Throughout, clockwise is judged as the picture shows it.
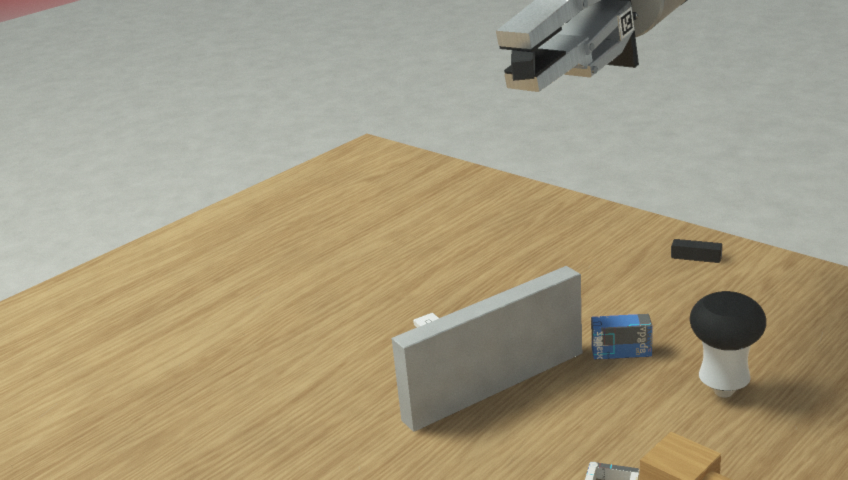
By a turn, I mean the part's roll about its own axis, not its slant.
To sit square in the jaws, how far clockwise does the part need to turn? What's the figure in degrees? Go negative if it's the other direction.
-4
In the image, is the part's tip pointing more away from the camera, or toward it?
toward
